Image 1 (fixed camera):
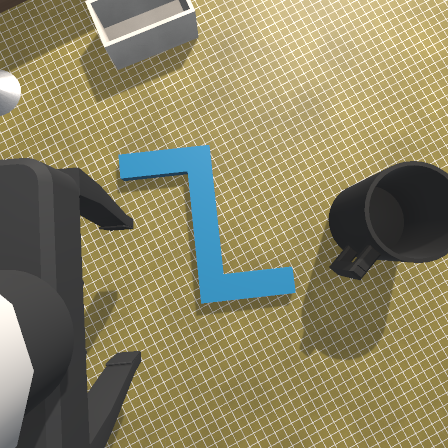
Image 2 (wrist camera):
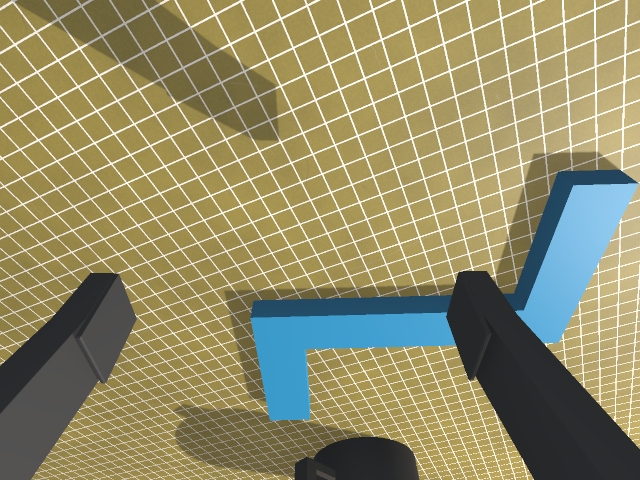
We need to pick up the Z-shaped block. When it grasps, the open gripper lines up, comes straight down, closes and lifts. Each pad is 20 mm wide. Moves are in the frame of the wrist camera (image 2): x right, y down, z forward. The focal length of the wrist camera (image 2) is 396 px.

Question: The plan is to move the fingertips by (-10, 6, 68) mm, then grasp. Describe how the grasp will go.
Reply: The fingers miss it, and close on air.

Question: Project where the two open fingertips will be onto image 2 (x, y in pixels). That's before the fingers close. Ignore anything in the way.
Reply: (176, 288) and (385, 287)

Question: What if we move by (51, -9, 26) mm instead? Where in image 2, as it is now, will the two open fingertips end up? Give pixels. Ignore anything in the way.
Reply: (295, 263) and (562, 261)

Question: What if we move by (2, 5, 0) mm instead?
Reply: (133, 311) and (456, 309)

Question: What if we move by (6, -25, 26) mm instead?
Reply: (177, 221) and (444, 220)

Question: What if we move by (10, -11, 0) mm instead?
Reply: (161, 263) and (483, 261)

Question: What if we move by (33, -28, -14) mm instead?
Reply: (221, 203) and (585, 202)

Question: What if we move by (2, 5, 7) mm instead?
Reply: (144, 307) and (449, 305)
